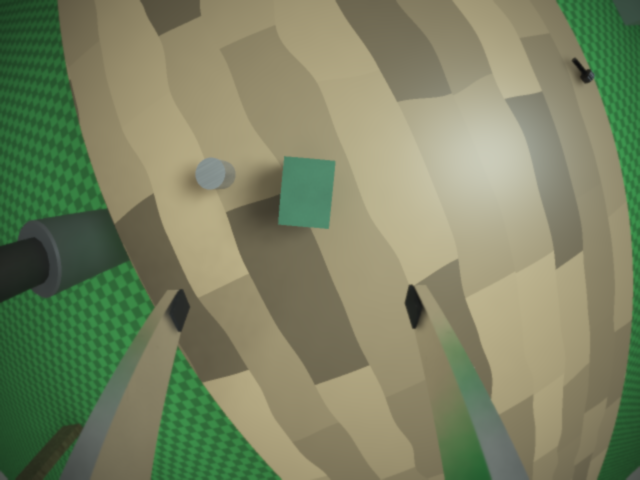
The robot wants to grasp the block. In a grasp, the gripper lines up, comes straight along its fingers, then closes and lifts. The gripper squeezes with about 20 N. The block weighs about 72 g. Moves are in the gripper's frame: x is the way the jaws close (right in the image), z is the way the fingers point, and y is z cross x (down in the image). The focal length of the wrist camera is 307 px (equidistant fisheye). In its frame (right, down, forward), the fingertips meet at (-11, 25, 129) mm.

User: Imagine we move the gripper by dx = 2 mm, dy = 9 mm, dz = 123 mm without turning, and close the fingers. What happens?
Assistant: It's held firmly, and lifts cleanly.
